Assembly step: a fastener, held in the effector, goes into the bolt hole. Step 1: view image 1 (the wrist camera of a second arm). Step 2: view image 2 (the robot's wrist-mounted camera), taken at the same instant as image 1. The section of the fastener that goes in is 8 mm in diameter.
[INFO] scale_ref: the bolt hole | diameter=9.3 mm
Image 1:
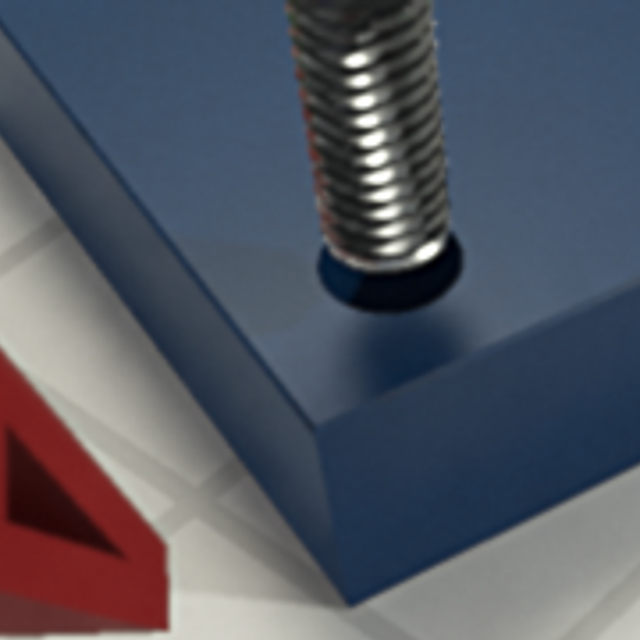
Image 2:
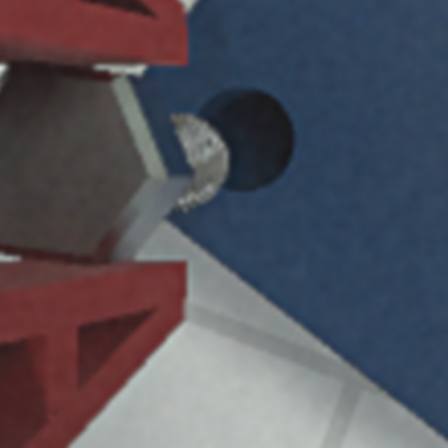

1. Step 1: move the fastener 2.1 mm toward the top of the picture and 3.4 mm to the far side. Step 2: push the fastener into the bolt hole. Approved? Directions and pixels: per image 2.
Not yet. That move goes the wrong way. Swing the fastener's tail end 2° to the far side, pivoting on its tip. Move the fastener 2.1 mm toward the top of the picture and 3.4 mm to the near side. Then slide it straight in.
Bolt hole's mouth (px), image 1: [390, 262]
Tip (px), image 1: [386, 228]
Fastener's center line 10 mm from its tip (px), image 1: [368, 83]
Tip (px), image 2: [182, 161]
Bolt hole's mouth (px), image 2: [243, 139]
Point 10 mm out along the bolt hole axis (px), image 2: [209, 137]
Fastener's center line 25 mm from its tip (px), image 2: [76, 162]
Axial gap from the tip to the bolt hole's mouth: 6.2 mm
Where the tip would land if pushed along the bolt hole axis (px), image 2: [204, 161]
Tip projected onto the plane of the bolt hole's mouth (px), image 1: [398, 306]
